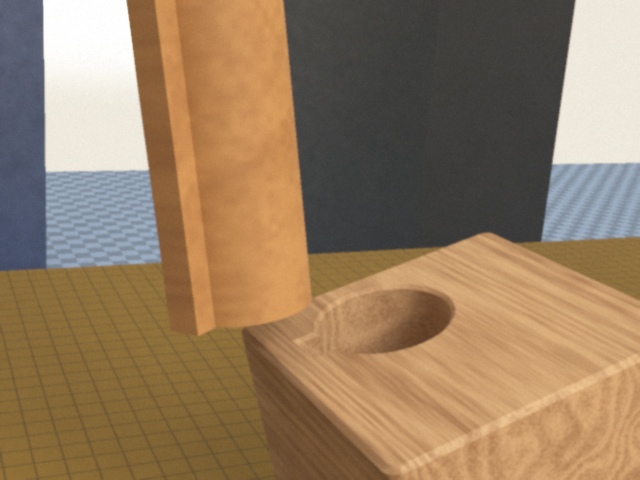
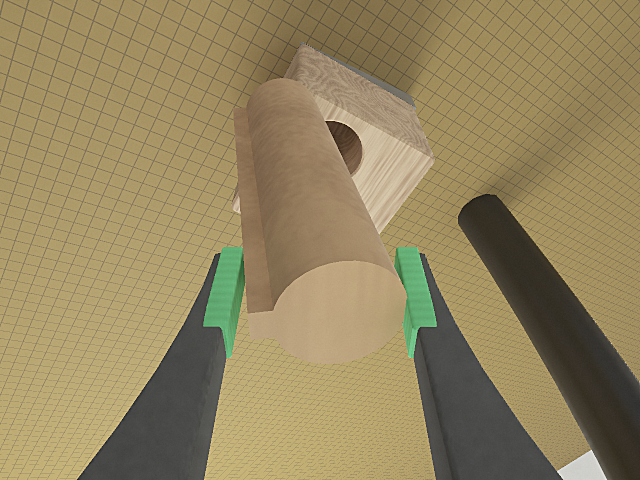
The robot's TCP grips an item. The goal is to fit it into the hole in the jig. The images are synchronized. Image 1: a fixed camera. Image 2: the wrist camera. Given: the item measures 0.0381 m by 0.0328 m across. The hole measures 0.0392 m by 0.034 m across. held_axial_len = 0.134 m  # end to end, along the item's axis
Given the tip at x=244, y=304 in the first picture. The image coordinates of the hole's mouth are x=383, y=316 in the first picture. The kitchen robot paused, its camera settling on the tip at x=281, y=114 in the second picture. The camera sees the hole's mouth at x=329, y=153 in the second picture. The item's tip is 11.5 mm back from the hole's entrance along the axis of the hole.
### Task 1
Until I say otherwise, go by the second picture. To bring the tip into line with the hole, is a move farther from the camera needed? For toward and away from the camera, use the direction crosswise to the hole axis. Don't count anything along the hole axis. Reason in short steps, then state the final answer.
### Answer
The second picture: tip at x=281, y=114, hole at x=329, y=153
The first picture: tip at x=244, y=304, hole at x=383, y=316
Let g be the gap along the axis, d the offset away from the second picture's camera, and s the offset to the right in the second picture
s ≈ -23.4 mm
In the second picture it looks -18.4 mm out along the axis: 0.43 g + 0.9 d + 0.1 s = -18.4
In the first picture it looks 8.4 mm out along the axis: 0.88 g - 0.29 d + 0.37 s = 8.4
Solving: g = 11.7 mm, d = -23.4 mm
So: Yes
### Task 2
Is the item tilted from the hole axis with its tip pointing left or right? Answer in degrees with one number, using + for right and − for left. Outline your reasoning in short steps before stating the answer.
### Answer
Tip at x=281, y=114
50 mm back along its center line: x=295, y=162
If it were straight, that would be at x=273, y=164
The difference has a component of 21.9 px right
At about 2.68 px/mm, that's 21.9 / 2.68 = 8.2 mm
Its back end leans asin(8.2 / 50) = 9° that way, so its tip points left
So: -9
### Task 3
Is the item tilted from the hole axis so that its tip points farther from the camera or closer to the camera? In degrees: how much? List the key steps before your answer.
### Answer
Tip at x=281, y=114
50 mm back along its center line: x=295, y=162
If it were straight, that would be at x=273, y=164
The difference has a component of 2.8 px closer to the camera
At about 2.41 px/mm, that's 2.8 / 2.41 = 1.2 mm
Its back end leans asin(1.2 / 50) = 1° that way, so its tip points farther from the camera
So: Farther, 1 degree
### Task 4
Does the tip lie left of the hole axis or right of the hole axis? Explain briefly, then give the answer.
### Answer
Tip at x=281, y=114, hole at x=329, y=153
Gap along the axis ≈ 11.5 mm
Pushed straight in, it lands at x=283, y=105
Its miss has a component of 47.9 px left
Scale that way ≈ 2.05 px/mm
Offset = 47.9 / 2.05 = 23.4 mm
So: Left
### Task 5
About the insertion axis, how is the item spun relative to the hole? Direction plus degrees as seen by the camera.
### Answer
CCW 29°
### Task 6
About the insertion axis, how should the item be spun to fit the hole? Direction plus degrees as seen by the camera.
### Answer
CW 29°
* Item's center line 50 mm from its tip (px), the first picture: x=221, y=99
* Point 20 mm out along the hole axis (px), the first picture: x=372, y=244
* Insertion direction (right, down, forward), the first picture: [0.17, 0.91, 0.39]
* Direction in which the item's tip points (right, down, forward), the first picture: [0.09, 0.96, 0.25]
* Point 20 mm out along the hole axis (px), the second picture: x=329, y=172
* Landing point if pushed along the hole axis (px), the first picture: x=254, y=344
